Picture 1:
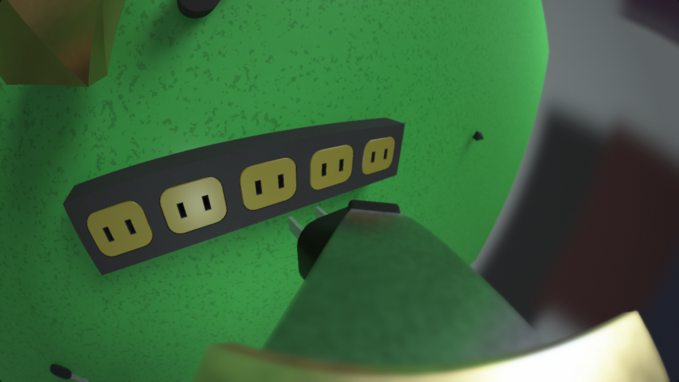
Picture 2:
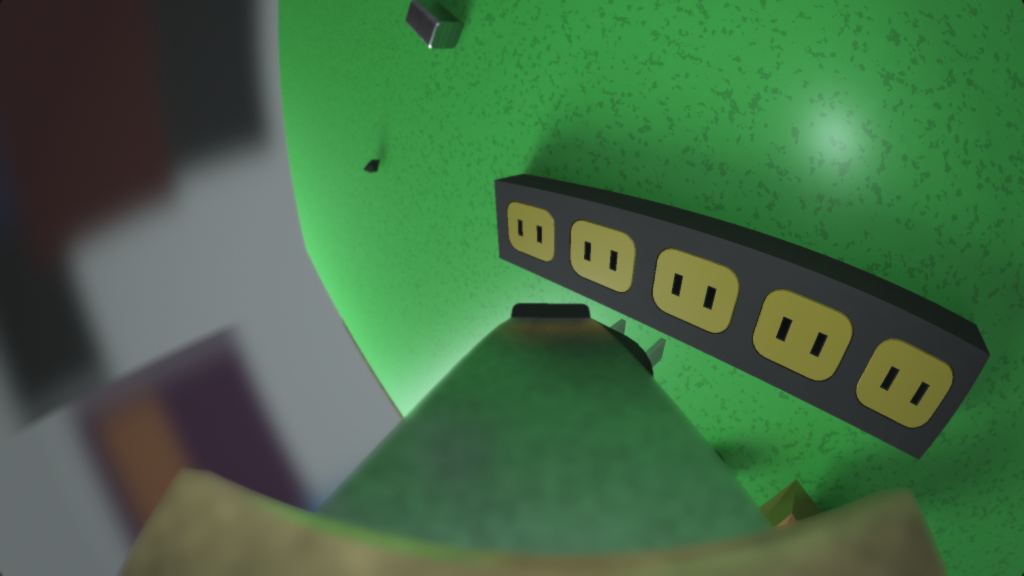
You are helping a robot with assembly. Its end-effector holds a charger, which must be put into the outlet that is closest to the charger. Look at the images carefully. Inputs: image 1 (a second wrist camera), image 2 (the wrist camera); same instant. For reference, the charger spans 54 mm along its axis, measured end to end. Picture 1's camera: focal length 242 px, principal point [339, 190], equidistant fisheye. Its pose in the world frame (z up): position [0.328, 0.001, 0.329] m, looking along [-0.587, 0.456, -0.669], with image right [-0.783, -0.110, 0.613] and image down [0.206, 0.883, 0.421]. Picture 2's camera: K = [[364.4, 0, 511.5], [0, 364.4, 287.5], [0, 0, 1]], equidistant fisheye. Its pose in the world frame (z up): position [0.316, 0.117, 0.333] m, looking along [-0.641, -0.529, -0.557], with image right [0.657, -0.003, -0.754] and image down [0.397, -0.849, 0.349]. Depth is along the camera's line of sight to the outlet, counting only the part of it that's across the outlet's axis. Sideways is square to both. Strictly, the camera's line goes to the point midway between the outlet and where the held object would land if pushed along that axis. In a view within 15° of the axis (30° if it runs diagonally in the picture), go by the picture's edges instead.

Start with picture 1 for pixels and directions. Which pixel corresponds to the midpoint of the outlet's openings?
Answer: [269, 184]
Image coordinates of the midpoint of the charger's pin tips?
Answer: [303, 217]
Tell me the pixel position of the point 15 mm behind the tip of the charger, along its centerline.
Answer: [324, 237]
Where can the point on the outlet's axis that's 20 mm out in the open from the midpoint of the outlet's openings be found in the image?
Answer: [287, 202]
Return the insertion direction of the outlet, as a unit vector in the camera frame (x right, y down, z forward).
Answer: [-0.61, -0.42, 0.67]
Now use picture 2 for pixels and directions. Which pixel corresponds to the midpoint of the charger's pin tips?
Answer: [642, 337]
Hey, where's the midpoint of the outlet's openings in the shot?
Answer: [693, 291]
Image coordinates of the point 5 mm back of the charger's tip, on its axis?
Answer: [632, 346]
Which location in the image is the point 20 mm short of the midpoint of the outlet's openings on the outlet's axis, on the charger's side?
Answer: [666, 315]
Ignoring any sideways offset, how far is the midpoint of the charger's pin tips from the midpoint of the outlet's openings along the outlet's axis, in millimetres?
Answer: 34.2 mm
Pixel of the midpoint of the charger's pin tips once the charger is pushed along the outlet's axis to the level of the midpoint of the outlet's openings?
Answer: [693, 292]
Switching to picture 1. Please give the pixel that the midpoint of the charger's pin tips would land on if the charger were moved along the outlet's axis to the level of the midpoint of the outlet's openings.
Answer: [269, 183]
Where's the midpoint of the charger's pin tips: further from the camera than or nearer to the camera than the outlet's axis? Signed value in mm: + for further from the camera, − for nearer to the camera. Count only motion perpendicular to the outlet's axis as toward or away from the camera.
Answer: -0.3
